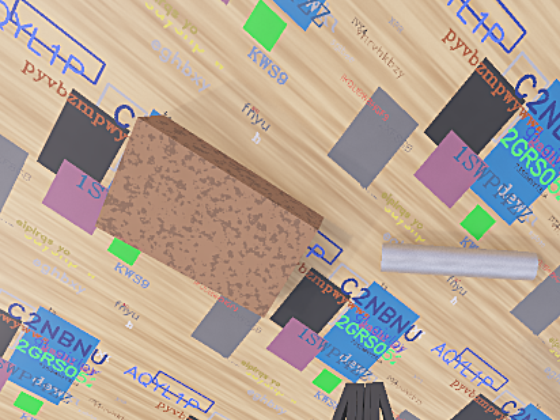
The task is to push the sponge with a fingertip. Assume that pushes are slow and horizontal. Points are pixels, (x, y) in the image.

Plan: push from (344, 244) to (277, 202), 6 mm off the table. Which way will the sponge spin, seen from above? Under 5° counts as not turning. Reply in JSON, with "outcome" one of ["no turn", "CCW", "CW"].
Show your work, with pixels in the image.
In the image, it goes mostly left.
The center of mass is at (216, 221). Projected to the push's height, it's at (221, 217).
The push's line passes above the center of mass.
Pushing left, above the center of mass, turns it counterclockwise.
Answer: {"outcome": "CCW"}
